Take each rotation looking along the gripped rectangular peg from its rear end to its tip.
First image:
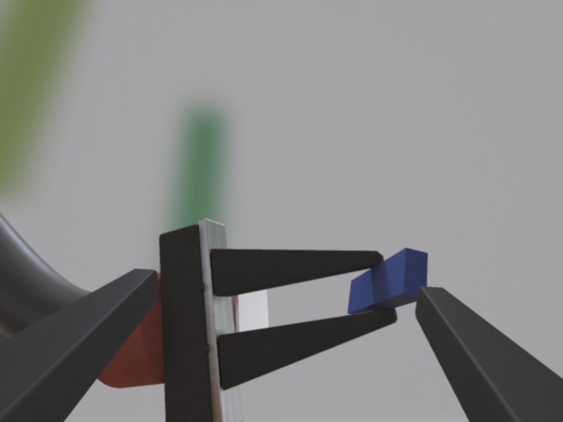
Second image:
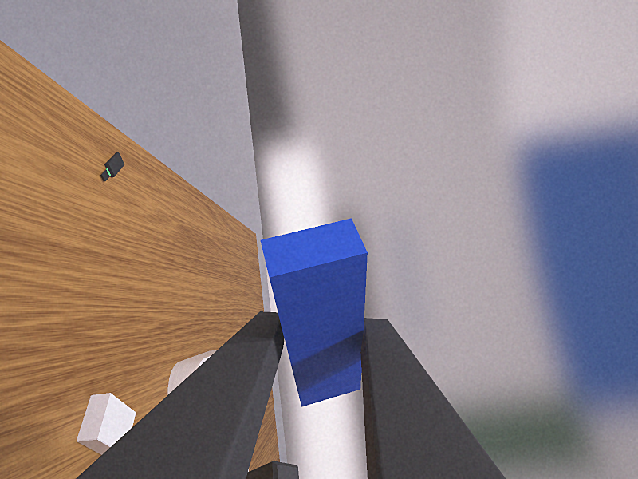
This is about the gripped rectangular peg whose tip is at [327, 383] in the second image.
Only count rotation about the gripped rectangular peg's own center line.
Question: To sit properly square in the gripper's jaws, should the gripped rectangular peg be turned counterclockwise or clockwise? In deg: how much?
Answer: 20 degrees clockwise

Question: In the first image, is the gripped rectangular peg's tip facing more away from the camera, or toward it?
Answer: Toward

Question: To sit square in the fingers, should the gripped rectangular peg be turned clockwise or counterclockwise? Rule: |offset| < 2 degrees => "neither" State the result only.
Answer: Clockwise
